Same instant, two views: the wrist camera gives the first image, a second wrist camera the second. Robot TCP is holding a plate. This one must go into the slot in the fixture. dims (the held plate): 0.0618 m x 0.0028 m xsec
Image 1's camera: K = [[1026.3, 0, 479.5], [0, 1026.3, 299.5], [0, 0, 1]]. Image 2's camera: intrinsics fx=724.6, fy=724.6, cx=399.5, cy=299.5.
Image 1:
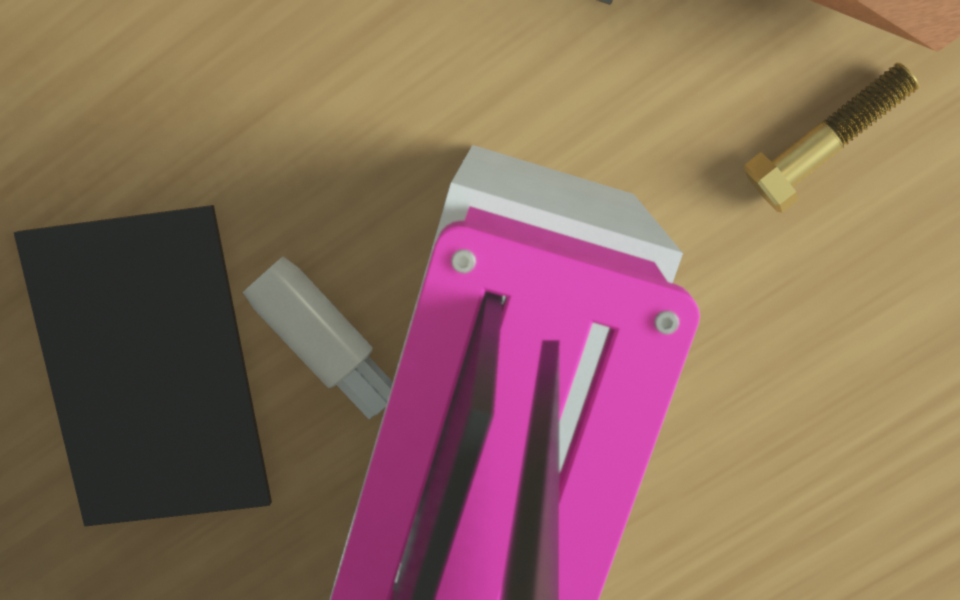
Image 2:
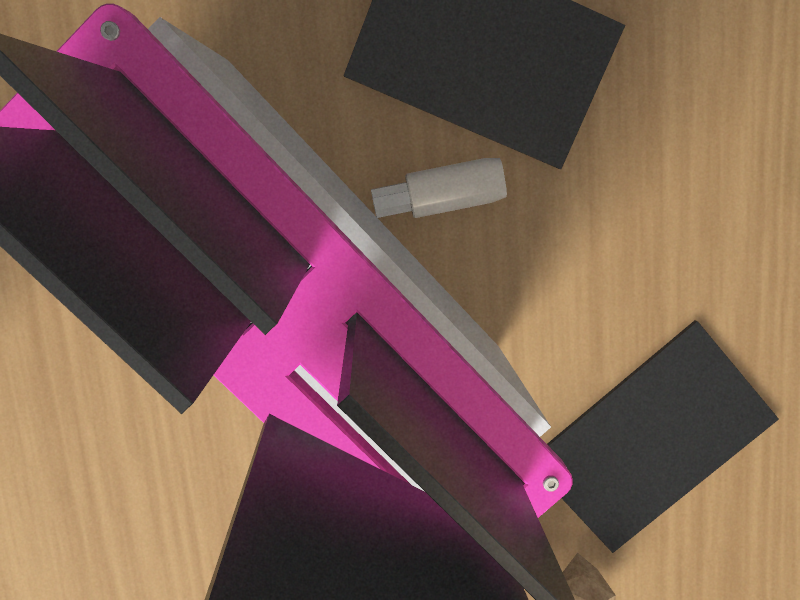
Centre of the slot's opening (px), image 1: (548, 490)
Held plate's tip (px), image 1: (550, 518)
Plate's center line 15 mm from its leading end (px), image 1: (547, 560)
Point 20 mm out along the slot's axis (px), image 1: (552, 541)
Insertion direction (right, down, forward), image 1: [0.04, -0.23, 0.97]
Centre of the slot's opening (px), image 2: (381, 456)
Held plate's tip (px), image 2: (382, 476)
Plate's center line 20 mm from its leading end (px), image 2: (387, 513)
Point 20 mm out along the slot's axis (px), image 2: (383, 492)
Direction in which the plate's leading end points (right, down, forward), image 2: [-0.08, -0.15, 0.99]
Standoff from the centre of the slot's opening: 11.5 mm
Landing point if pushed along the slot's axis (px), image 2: (381, 456)
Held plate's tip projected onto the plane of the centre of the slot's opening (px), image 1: (548, 490)
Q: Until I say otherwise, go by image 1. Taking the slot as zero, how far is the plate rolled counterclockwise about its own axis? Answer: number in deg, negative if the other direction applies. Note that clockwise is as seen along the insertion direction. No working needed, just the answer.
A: 17
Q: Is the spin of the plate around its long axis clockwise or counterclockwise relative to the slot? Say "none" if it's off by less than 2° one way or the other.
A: Counterclockwise
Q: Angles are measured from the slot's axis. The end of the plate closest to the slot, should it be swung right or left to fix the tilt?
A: It should be swung left.
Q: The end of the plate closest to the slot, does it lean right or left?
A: It leans right.
